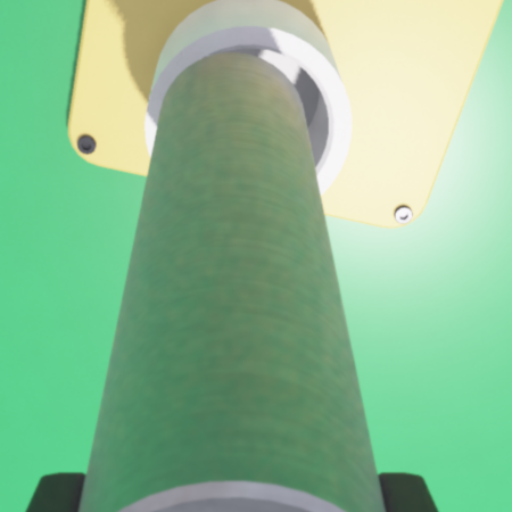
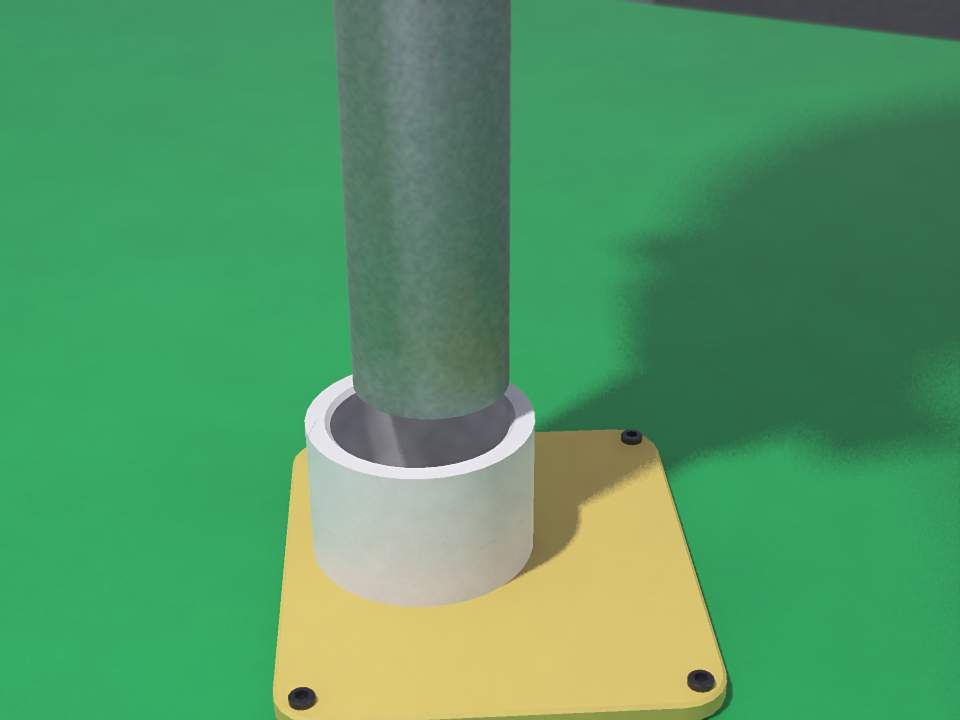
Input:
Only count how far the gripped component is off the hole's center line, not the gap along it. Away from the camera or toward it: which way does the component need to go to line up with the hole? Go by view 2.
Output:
toward

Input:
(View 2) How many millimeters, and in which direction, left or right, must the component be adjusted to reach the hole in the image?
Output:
2.4 mm, left

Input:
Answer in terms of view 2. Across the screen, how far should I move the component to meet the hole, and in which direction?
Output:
2.4 mm to the left

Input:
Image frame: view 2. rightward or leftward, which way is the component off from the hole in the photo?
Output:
rightward
